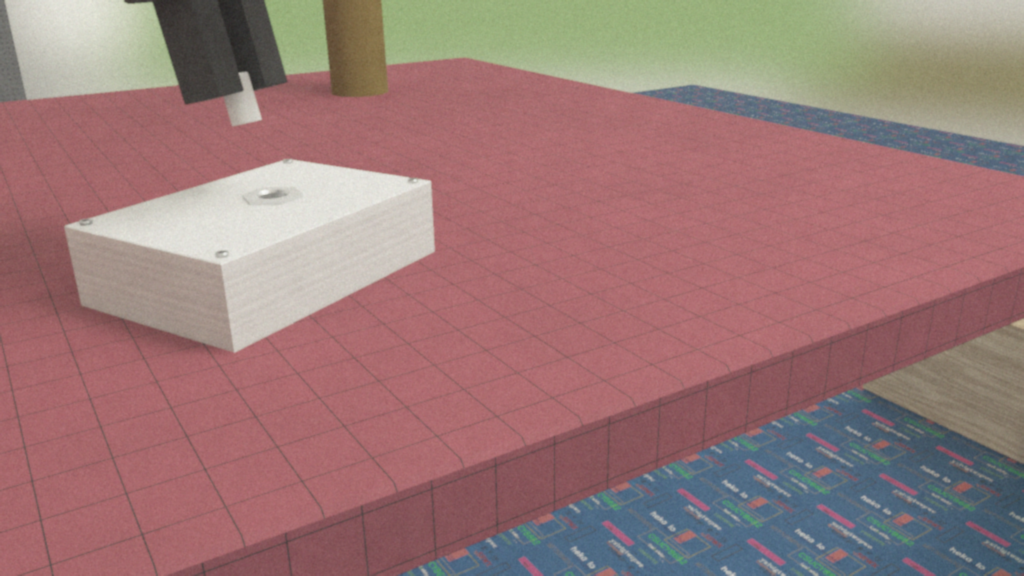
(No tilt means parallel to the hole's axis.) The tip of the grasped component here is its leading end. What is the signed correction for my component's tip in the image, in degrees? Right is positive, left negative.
-9°

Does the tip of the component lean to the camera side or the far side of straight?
It leans to the camera side, by 11°.

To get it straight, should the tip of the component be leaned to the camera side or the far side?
Lean it 11° to the far side.

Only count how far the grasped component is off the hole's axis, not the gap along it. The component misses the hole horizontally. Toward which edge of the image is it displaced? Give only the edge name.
left

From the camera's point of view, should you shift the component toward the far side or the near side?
The near side

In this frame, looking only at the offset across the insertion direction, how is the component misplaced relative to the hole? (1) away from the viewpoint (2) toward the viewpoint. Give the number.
1
